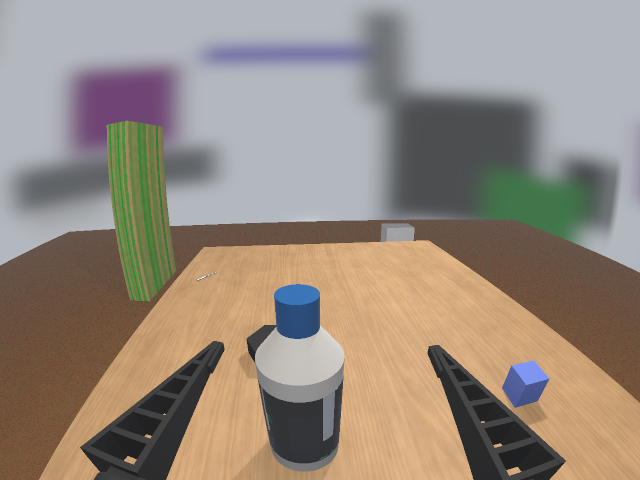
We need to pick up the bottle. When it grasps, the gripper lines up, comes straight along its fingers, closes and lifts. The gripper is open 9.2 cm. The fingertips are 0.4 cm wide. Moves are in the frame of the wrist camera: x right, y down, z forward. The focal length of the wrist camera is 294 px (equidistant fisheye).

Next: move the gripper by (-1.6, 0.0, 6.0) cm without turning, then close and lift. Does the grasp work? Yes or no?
Yes

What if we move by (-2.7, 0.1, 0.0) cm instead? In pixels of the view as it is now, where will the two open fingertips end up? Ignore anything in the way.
(172, 343) and (368, 356)

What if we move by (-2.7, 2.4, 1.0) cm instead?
(186, 376) and (363, 390)

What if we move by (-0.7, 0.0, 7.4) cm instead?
(247, 309) and (381, 312)

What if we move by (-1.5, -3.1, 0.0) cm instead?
(190, 278) and (399, 283)
